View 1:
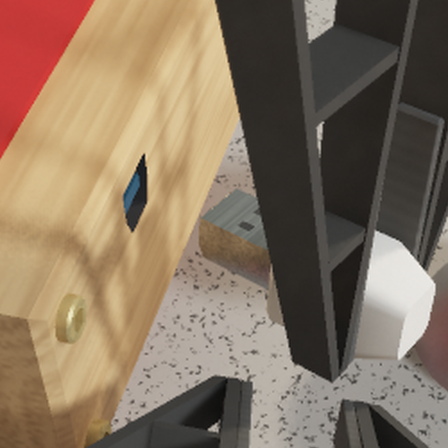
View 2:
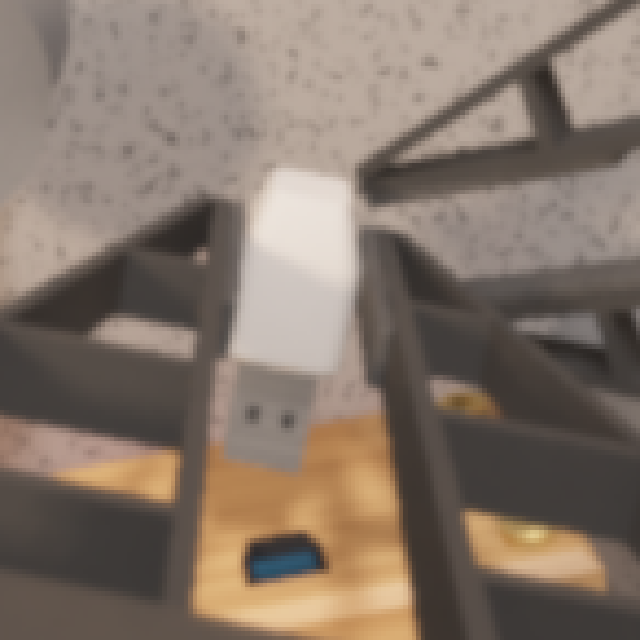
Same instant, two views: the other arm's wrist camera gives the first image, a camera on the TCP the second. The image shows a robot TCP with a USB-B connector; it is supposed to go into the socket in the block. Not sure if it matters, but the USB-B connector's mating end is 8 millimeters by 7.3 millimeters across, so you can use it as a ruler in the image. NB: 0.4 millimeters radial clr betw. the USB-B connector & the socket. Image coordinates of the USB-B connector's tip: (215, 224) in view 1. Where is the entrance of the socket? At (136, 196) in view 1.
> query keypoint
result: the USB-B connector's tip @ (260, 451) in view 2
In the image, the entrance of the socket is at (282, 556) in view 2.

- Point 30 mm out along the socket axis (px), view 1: (365, 232)
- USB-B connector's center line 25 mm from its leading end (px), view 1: (384, 306)
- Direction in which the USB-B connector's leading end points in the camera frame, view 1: [-0.77, -0.40, 0.49]
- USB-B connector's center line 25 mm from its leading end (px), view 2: (304, 225)
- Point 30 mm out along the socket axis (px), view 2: (235, 292)
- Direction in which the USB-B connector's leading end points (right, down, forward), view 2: [-0.15, 0.97, 0.20]
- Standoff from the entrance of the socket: 10.5 mm
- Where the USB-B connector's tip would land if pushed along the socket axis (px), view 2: (276, 539)
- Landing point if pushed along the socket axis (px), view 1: (139, 212)
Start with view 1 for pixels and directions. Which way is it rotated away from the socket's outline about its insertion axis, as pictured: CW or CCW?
CW
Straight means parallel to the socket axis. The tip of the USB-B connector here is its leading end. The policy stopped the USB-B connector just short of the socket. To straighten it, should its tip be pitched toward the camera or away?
Its tip should be pitched toward the camera.
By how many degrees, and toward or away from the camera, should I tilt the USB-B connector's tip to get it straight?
13 degrees, toward the camera.
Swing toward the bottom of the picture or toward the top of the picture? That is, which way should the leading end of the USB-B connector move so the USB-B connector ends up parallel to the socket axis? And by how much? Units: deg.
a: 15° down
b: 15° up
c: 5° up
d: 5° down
a
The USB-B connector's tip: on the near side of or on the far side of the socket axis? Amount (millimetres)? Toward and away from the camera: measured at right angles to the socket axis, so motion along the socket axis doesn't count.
Far side, 2.3 mm
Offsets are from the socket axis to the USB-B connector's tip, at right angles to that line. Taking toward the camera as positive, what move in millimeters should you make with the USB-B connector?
2.3 mm
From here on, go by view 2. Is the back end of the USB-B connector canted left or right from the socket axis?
Right
